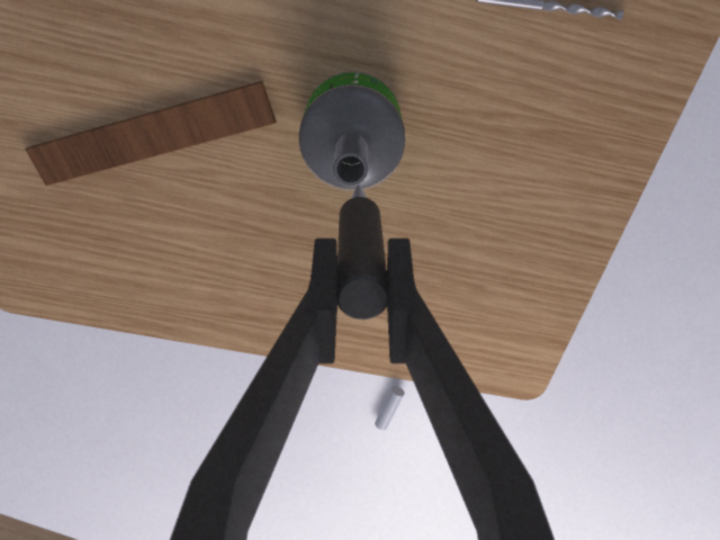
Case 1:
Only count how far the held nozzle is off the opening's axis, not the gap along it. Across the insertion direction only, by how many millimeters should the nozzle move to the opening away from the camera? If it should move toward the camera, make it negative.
-4 mm

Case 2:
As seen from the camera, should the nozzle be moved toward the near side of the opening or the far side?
near

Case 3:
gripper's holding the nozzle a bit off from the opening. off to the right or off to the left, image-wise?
to the right
